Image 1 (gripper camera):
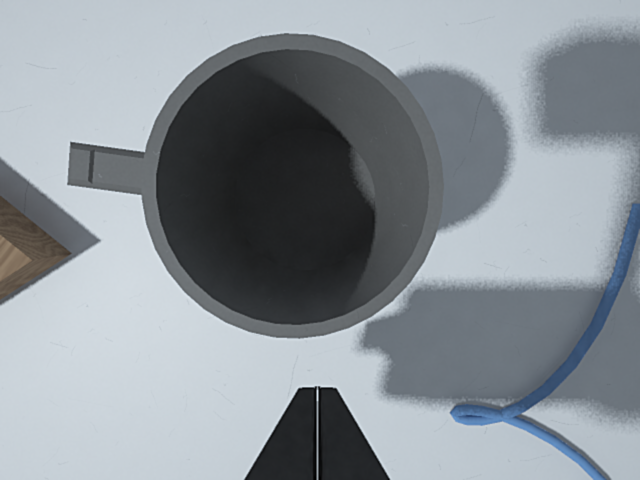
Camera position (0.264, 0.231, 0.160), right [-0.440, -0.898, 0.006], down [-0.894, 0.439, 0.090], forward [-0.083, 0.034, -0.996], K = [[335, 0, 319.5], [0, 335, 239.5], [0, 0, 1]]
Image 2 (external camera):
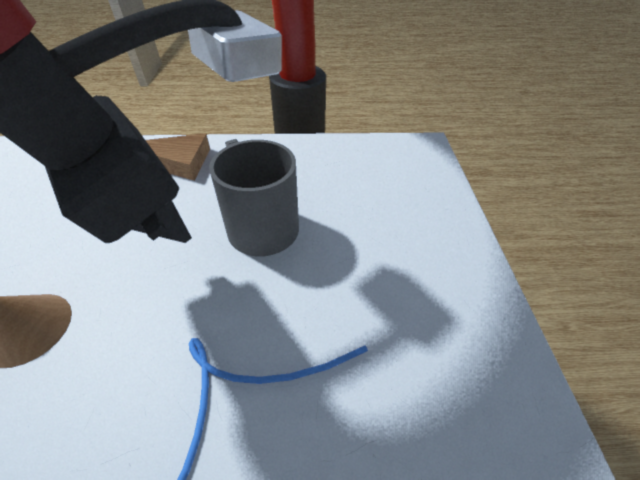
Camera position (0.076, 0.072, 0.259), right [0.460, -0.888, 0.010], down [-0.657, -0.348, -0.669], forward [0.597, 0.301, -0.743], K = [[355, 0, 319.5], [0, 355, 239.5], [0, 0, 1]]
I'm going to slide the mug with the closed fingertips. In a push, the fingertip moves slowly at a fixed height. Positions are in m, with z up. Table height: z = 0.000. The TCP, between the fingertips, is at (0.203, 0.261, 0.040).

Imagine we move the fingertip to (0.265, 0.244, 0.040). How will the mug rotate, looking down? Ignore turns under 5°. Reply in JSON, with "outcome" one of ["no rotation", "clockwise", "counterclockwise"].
{"outcome": "no rotation"}
